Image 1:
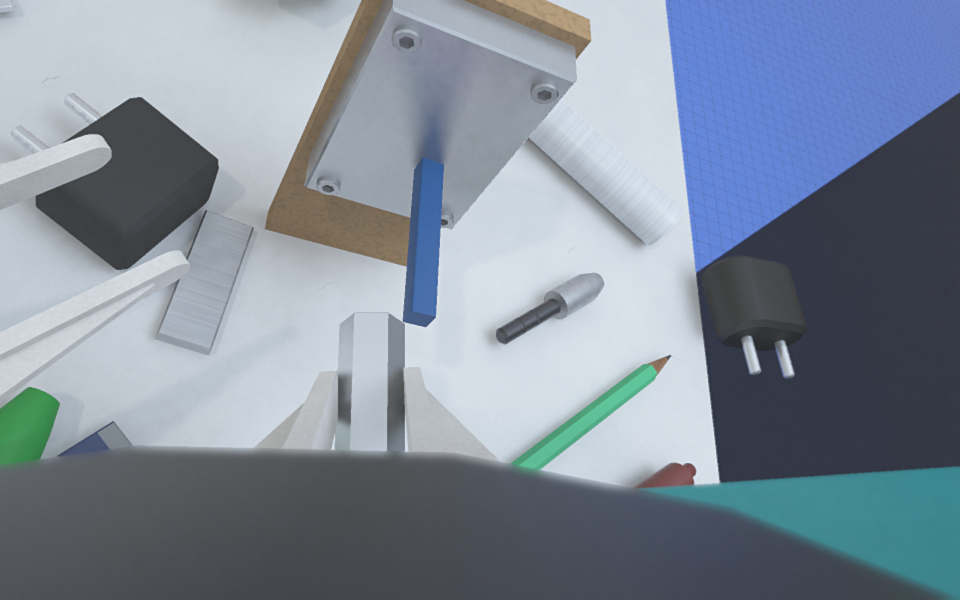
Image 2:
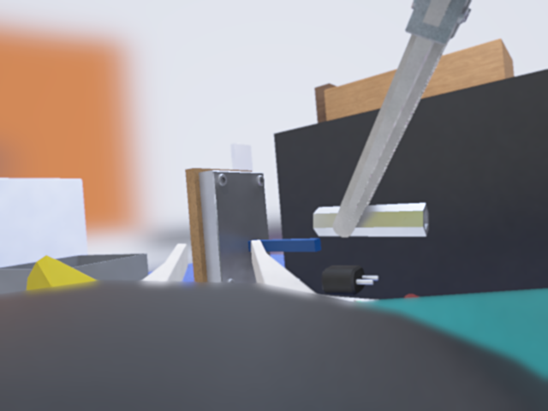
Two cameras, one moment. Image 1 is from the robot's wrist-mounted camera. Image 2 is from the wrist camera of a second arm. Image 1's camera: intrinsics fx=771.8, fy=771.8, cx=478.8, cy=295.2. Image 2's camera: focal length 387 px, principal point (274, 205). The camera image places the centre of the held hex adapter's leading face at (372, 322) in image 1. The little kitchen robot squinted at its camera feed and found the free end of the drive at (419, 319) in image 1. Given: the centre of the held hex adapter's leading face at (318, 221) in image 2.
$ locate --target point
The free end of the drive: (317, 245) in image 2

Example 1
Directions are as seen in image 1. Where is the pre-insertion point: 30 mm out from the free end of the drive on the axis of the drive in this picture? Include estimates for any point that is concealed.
(411, 440)

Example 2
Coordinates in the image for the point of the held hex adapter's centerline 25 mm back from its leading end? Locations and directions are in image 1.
(370, 439)

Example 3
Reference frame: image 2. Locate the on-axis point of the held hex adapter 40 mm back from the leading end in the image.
(403, 220)

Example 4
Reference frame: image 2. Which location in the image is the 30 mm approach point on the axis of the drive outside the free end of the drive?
(371, 244)

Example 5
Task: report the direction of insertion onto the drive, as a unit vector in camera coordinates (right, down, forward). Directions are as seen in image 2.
[-0.80, 0.07, 0.60]

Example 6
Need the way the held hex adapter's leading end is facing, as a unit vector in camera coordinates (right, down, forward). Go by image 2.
[-0.85, 0.04, 0.53]

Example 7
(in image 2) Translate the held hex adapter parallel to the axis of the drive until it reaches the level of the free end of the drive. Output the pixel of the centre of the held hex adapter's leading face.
(299, 222)

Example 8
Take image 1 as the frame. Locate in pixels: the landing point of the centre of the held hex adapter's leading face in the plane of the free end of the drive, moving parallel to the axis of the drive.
(376, 279)

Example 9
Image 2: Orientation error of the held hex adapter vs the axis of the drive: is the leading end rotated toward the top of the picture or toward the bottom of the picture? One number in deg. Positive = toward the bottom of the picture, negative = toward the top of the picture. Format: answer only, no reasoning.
-2

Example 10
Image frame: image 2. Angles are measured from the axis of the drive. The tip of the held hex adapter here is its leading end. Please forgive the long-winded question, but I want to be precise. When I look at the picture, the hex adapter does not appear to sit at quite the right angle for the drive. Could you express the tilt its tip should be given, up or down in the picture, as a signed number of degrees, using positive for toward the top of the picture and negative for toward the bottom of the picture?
-2°

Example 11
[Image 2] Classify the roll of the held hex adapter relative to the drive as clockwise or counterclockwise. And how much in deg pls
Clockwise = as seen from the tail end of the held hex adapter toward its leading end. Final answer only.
counterclockwise, 22 deg

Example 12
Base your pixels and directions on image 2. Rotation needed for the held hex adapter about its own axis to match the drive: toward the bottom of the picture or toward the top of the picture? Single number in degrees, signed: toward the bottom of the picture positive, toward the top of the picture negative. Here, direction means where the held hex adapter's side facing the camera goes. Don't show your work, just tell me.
-22

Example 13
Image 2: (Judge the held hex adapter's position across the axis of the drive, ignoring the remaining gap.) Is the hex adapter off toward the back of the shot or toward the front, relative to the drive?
Toward the front

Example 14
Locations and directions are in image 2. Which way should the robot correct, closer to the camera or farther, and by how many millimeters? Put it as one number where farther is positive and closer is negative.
+16 mm

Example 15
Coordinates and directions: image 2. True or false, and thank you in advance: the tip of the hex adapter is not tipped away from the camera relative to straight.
True

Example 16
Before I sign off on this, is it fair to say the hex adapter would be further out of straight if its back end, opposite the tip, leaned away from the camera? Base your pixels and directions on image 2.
Yes

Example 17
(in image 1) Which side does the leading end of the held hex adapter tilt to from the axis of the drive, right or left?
left
